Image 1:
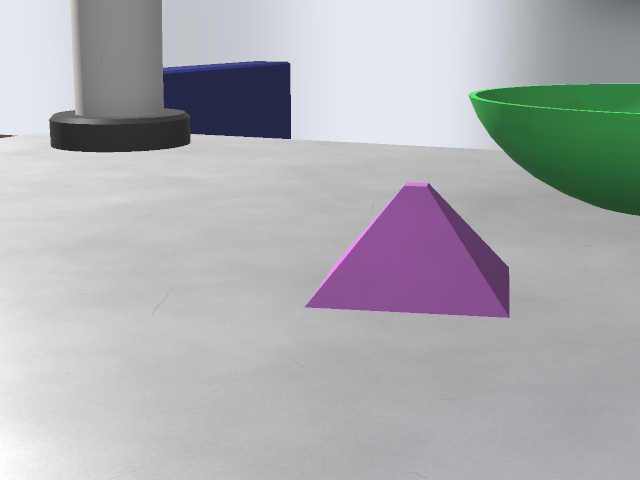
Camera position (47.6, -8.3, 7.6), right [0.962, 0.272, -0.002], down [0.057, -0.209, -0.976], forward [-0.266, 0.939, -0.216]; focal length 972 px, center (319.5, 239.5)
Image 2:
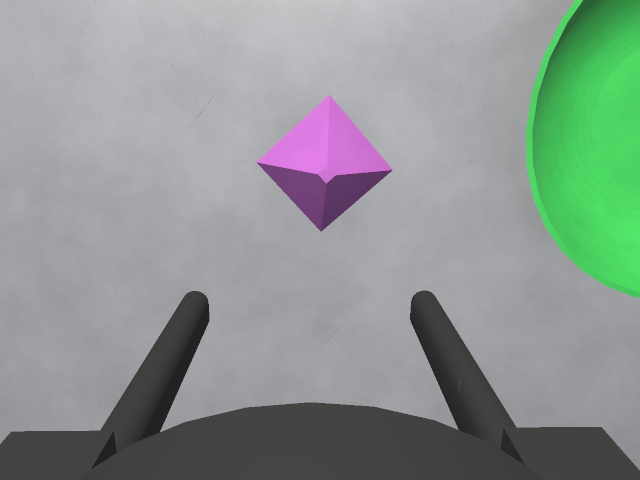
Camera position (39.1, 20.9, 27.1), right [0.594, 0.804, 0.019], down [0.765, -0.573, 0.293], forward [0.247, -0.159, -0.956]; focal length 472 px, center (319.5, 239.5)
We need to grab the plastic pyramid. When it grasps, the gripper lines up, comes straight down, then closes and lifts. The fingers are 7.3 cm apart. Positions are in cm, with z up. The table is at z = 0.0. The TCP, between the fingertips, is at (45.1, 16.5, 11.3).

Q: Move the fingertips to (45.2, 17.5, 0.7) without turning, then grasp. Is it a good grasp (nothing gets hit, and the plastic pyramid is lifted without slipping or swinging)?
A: No
